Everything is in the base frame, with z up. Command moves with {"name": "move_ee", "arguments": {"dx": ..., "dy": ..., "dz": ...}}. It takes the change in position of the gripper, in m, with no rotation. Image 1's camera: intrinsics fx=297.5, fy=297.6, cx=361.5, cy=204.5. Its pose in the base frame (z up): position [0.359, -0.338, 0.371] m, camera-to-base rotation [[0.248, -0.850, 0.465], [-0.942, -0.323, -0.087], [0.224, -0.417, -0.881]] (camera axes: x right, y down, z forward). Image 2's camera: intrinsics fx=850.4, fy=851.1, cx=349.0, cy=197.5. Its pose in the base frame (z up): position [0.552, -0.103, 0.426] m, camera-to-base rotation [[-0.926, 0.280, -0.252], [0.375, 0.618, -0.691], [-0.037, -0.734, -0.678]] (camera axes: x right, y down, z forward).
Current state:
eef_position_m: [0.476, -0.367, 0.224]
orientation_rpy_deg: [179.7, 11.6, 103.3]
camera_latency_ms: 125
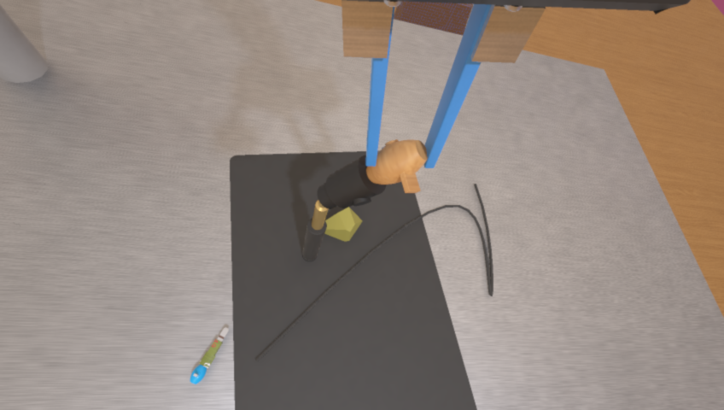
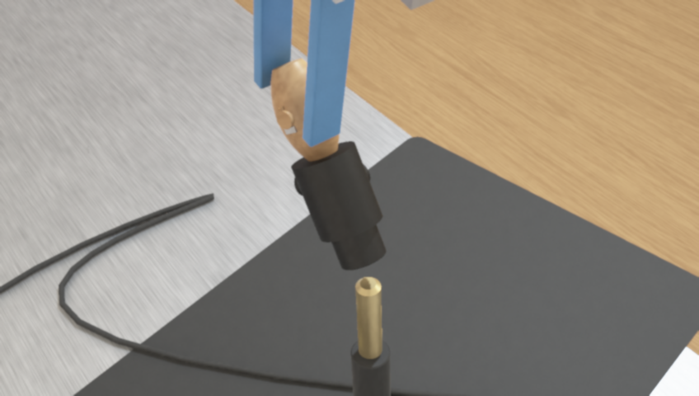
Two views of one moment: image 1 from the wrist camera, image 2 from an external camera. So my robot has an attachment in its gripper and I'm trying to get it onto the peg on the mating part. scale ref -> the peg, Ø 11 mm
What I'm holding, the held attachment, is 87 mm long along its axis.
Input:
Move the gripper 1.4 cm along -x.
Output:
{"name": "move_ee", "arguments": {"dx": -0.014, "dy": 0.000, "dz": 0.000}}
